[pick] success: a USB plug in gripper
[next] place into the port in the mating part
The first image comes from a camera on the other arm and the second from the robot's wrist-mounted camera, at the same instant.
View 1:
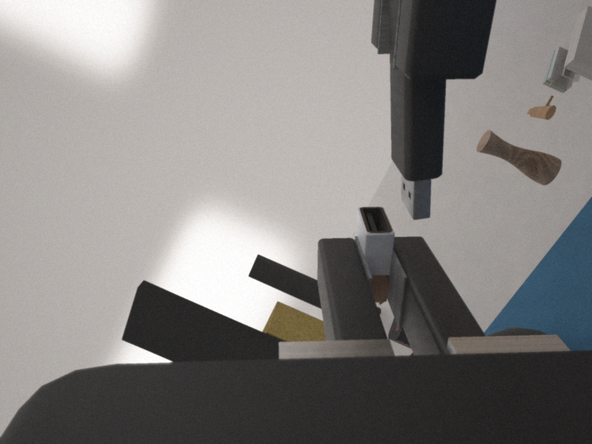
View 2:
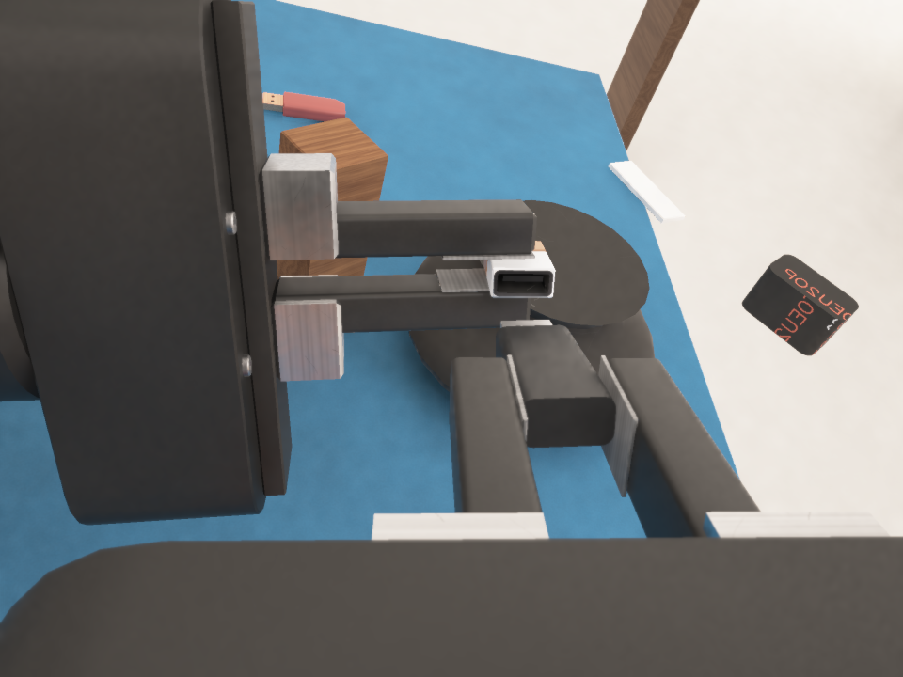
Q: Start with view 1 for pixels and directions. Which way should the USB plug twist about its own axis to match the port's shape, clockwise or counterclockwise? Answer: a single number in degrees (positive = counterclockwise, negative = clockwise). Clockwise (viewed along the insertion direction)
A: -2
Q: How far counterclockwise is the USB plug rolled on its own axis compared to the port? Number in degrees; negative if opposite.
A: 2
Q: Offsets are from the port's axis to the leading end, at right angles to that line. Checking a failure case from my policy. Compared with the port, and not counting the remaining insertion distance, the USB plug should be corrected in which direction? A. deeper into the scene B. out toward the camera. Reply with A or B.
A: B
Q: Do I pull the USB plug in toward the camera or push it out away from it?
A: Pull it in toward the camera, 3.6 mm.
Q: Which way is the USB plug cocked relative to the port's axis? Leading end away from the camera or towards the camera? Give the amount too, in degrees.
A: 2° away
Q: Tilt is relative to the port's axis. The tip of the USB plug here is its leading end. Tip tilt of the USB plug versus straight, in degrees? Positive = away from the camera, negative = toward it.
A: +2°
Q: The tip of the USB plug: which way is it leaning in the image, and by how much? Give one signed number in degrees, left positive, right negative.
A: -6°
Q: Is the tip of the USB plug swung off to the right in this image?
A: Yes.
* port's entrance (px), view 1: (375, 219)
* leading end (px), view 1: (415, 208)
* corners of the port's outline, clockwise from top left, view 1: (362, 208), (380, 208), (389, 231), (370, 231)
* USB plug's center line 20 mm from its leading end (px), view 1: (415, 137)
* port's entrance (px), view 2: (523, 283)
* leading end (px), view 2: (524, 328)
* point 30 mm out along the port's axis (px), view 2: (542, 335)
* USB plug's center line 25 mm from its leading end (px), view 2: (541, 364)
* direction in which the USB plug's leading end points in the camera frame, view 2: [-0.04, -0.32, 0.95]
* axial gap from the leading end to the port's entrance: 0.0026 m
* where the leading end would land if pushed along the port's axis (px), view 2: (523, 324)
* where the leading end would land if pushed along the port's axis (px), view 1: (413, 217)
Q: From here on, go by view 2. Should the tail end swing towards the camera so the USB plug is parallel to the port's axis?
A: no
